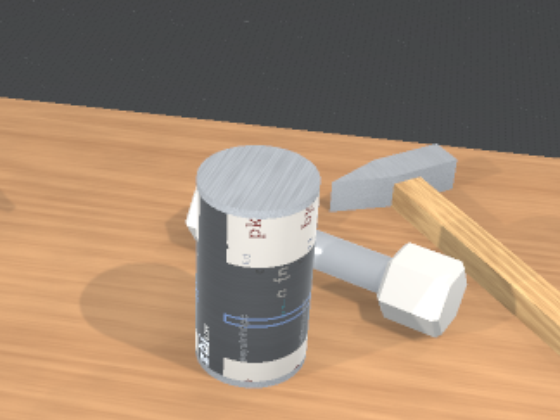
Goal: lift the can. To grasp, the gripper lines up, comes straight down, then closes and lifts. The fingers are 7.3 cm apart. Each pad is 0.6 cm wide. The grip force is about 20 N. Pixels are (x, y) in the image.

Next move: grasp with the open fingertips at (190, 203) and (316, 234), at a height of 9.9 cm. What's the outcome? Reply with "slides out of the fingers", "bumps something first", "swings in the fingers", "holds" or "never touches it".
holds
